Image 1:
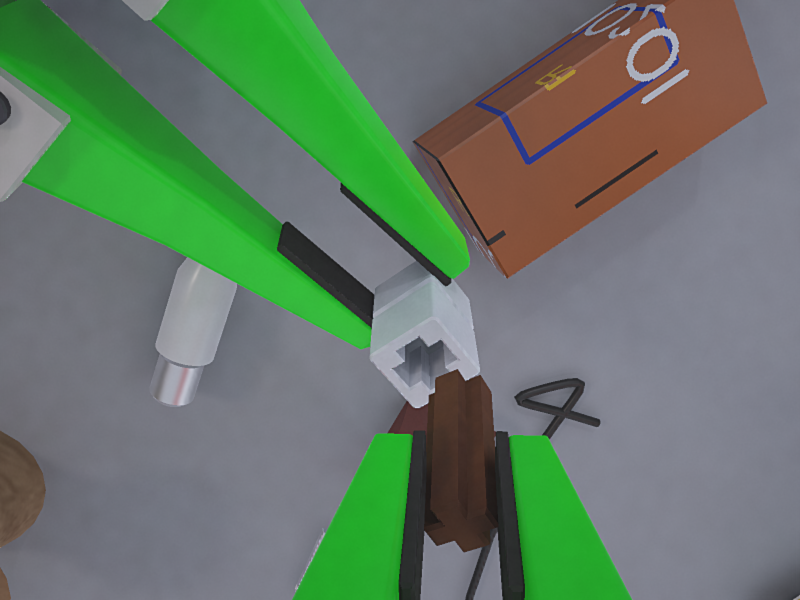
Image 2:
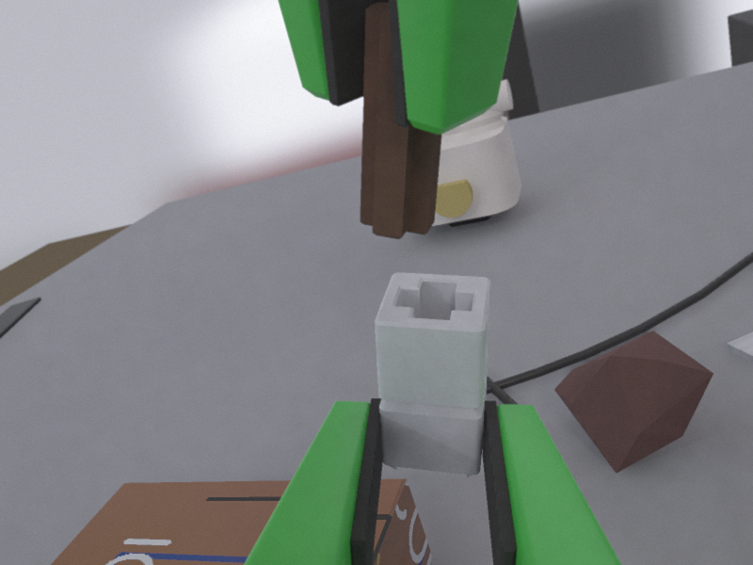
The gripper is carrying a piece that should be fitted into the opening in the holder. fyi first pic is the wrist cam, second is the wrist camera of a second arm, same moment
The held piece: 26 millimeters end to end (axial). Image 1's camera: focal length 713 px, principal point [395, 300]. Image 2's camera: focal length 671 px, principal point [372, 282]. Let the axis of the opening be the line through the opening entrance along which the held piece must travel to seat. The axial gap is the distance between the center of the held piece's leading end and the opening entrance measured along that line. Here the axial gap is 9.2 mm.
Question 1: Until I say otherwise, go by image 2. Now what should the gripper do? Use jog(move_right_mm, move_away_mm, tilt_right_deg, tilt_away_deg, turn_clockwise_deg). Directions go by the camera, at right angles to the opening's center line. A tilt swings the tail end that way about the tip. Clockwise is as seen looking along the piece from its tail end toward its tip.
jog(4.7, -2.5, -5, 0, -7)
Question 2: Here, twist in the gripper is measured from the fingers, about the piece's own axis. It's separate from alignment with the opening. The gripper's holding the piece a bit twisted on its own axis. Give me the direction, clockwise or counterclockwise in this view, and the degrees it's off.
Counterclockwise, 27°
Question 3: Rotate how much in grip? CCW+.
-27°
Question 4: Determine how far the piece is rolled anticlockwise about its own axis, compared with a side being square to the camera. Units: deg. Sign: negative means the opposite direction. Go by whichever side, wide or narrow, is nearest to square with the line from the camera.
-16
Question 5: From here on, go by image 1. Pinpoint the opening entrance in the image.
[425, 365]
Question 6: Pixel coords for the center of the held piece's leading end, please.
[459, 391]
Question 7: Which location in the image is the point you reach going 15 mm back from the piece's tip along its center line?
[460, 464]
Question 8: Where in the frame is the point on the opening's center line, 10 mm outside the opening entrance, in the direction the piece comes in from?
[426, 402]
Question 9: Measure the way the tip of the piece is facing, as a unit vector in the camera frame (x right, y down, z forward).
[0.07, -0.54, 0.84]
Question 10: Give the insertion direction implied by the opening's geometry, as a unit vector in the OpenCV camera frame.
[0.01, -0.49, 0.87]
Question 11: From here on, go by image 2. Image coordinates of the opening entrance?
[435, 297]
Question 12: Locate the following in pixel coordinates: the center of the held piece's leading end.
[397, 225]
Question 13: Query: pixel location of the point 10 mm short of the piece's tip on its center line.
[401, 148]
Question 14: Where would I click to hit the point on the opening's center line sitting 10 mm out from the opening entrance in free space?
[434, 227]
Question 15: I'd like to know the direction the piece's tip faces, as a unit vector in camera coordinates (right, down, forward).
[-0.04, 0.88, 0.48]
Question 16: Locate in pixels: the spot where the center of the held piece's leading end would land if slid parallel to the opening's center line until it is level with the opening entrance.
[399, 289]
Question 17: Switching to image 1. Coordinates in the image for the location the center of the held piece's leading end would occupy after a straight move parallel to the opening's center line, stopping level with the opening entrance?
[456, 357]
